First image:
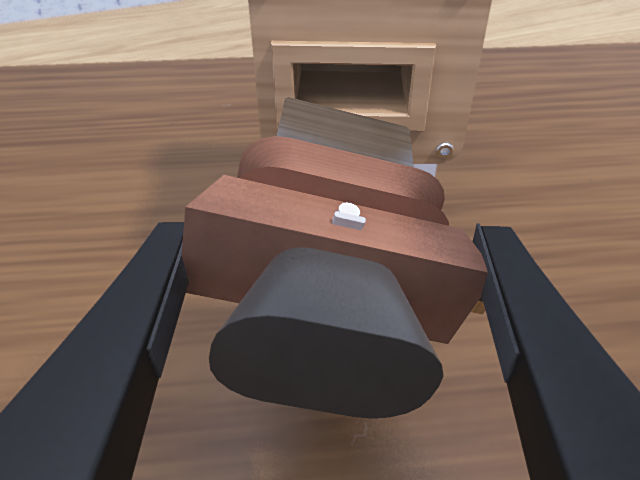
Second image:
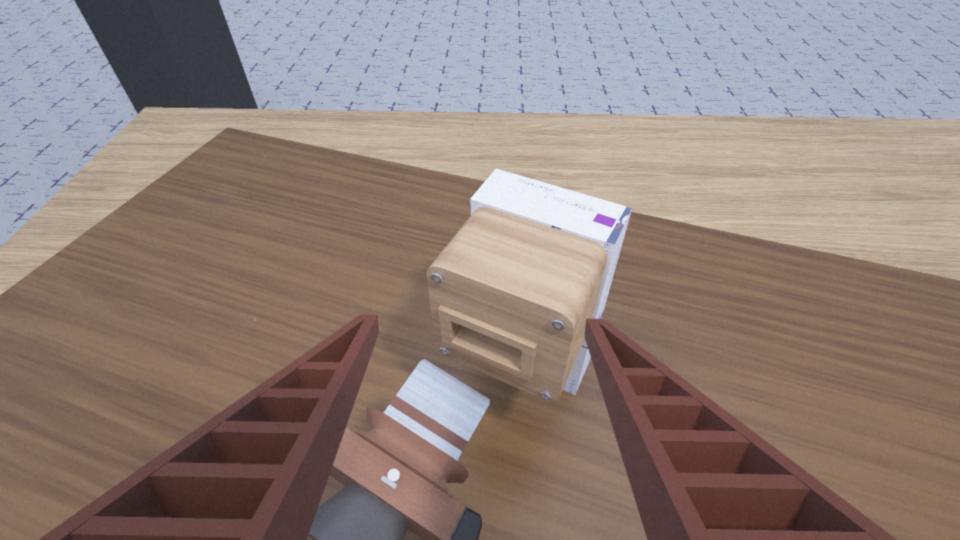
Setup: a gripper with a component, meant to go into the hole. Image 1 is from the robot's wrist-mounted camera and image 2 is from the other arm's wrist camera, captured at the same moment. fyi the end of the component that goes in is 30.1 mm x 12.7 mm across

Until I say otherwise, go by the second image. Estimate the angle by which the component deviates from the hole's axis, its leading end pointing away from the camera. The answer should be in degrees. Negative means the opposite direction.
-3
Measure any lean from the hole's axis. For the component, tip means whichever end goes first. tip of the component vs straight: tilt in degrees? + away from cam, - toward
-3°
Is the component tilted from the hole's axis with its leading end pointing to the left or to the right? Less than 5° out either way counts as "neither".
neither
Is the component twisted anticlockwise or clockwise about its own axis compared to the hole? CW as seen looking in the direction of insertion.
clockwise
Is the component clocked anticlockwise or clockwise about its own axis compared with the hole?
clockwise
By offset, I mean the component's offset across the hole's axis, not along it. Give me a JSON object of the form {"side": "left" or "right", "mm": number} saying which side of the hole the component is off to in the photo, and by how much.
{"side": "left", "mm": 2.2}
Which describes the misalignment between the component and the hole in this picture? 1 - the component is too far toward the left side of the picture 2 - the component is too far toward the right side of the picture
1
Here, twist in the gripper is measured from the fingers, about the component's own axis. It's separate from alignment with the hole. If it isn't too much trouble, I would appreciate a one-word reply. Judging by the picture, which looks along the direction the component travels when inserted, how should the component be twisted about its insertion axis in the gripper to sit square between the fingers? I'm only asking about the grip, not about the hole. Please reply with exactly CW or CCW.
CCW
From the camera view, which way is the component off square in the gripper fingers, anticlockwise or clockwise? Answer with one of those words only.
clockwise
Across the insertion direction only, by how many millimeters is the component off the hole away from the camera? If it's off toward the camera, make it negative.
+1.6 mm
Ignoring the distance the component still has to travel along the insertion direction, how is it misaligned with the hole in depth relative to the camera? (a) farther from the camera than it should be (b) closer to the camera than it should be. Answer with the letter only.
a
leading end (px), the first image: (341, 133)
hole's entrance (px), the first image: (351, 90)
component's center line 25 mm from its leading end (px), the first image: (337, 199)
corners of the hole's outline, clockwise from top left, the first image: (292, 64), (412, 66), (407, 114), (294, 112)
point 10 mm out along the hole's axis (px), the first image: (352, 108)
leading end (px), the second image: (454, 385)
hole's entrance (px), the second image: (484, 346)
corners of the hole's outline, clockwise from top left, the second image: (450, 321), (521, 350), (519, 370), (452, 341)
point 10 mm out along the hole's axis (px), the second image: (473, 365)
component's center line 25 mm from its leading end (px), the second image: (418, 441)
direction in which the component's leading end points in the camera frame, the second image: [0.48, -0.66, 0.57]
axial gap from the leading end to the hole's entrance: 2.07 cm
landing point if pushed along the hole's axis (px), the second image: (479, 344)
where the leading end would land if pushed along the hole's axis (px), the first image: (342, 93)
